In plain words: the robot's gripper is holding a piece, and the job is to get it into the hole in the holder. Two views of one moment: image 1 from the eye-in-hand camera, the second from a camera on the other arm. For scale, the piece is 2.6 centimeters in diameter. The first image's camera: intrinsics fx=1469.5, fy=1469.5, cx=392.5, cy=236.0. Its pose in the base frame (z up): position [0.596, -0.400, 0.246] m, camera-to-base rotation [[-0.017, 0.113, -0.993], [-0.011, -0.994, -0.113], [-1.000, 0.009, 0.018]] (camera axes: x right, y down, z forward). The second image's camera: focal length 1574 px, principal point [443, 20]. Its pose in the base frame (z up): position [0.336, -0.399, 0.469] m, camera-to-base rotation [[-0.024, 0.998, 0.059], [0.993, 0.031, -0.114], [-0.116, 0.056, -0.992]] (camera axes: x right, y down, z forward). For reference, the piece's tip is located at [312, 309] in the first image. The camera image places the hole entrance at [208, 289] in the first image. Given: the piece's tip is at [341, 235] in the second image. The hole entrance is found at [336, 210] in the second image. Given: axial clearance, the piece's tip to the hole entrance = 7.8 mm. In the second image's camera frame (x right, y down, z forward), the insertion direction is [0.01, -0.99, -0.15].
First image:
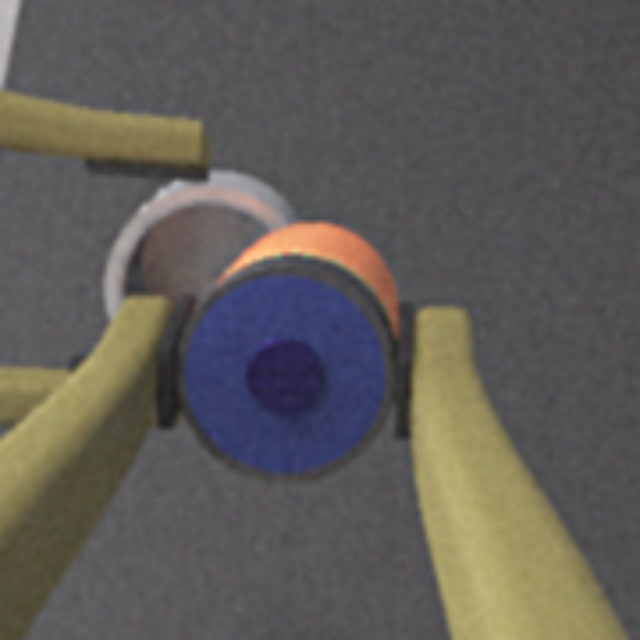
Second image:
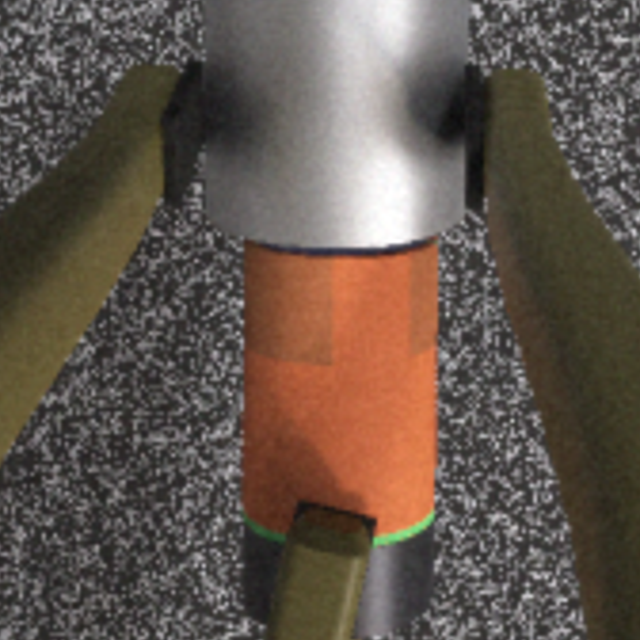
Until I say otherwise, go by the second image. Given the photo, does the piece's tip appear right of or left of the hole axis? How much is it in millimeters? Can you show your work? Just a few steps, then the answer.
Tip at [341, 235], hole at [336, 210]
Gap along the axis ≈ 7.8 mm
Pushed straight in, it lands at [341, 178]
Its miss has a component of 5.5 px right
Scale that way ≈ 7.82 px/mm
Offset = 5.5 / 7.82 = 0.7 mm
=> 0.7 mm right
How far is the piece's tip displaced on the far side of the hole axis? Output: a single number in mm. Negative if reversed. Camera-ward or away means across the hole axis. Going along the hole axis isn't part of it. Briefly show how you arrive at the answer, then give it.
Tip at [341, 235], hole at [336, 210]
Gap along the axis ≈ 7.8 mm
Pushed straight in, it lands at [341, 178]
Its miss has a component of 31.8 px away from the camera
Scale that way ≈ 1.99 px/mm
Offset = 31.8 / 1.99 = 16.0 mm
=> +16.0
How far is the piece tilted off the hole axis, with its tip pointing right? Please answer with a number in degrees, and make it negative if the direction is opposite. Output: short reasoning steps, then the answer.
Tip at [341, 235]
30 mm back along its center line: [339, 454]
If it were straight, that would be at [340, 448]
The difference has a component of 1.3 px left
At about 7.37 px/mm, that's 1.3 / 7.37 = 0.2 mm
Its rear end leans asin(0.2 / 30) = 0° that way
=> 0
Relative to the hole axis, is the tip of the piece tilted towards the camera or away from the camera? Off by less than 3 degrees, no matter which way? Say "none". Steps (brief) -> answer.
Tip at [341, 235]
30 mm back along its center line: [339, 454]
If it were straight, that would be at [340, 448]
The difference has a component of 7.3 px towards the camera
At about 3.06 px/mm, that's 7.3 / 3.06 = 2.4 mm
Its rear end leans asin(2.4 / 30) = 5° that way, so its tip points away from the camera
=> away
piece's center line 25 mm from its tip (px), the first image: [300, 337]
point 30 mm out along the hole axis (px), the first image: [196, 322]
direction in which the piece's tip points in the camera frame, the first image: [0.01, -0.10, 0.99]
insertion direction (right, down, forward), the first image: [-0.07, -0.11, 0.99]
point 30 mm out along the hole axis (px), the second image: [335, 442]
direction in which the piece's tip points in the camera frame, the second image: [0.01, -1.00, -0.07]
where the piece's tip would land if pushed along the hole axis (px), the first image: [311, 301]
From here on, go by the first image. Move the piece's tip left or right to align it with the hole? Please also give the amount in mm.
15.9 mm left
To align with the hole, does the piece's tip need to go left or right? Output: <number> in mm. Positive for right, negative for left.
-15.9
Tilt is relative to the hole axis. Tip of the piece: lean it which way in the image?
Left
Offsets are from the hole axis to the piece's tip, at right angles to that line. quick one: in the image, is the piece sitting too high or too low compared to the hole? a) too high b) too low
b
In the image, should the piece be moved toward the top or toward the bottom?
Top
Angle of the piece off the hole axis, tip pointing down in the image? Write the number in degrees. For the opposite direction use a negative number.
0
